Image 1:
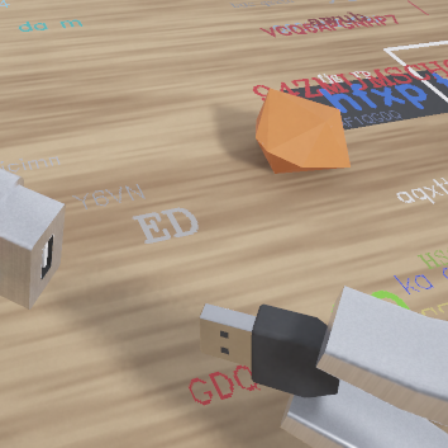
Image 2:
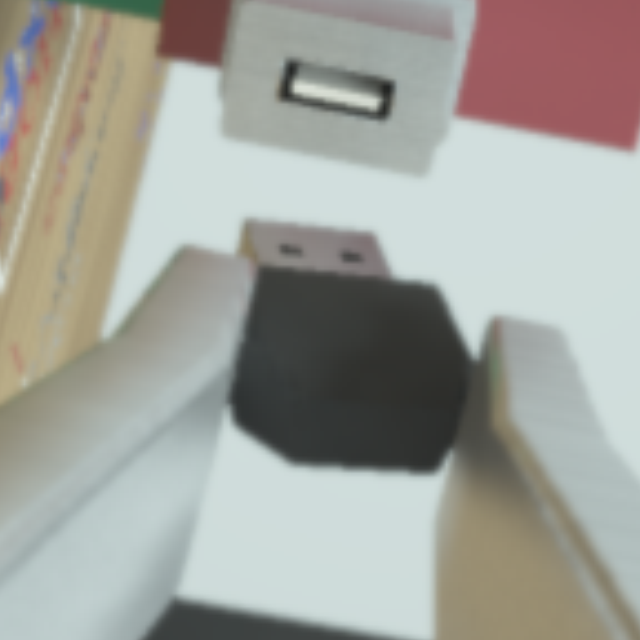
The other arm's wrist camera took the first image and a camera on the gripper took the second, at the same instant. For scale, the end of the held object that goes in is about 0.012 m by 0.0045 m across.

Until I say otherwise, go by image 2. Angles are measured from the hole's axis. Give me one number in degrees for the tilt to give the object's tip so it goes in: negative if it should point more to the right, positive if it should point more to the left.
-15°

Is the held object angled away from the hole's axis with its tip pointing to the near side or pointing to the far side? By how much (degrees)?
0°

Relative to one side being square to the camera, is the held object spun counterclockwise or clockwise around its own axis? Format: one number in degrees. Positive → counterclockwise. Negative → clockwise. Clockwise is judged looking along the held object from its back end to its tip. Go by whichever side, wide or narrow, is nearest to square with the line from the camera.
-29

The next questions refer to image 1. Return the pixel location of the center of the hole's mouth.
[47, 257]

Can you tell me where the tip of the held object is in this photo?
[202, 328]

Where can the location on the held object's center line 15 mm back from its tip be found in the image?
[269, 346]

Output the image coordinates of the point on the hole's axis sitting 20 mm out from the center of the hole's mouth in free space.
[121, 291]

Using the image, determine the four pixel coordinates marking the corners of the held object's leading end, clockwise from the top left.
[204, 302], [206, 338], [200, 353], [198, 317]

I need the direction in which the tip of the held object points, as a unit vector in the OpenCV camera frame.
[-0.89, -0.14, 0.43]

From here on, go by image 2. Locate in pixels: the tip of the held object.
[305, 246]

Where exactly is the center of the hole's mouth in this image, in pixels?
[337, 90]

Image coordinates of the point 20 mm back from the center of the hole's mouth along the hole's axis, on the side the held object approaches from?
[322, 158]

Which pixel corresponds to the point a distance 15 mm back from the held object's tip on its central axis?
[335, 333]

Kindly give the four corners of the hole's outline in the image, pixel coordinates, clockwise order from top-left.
[284, 57], [397, 80], [388, 123], [276, 100]

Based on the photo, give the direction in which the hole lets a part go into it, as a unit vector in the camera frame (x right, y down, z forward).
[0.01, -0.31, 0.95]

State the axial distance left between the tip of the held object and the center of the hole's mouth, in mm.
40

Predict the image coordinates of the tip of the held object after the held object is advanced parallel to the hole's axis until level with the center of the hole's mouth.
[338, 90]

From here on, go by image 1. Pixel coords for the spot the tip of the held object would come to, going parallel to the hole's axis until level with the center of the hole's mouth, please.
[47, 257]
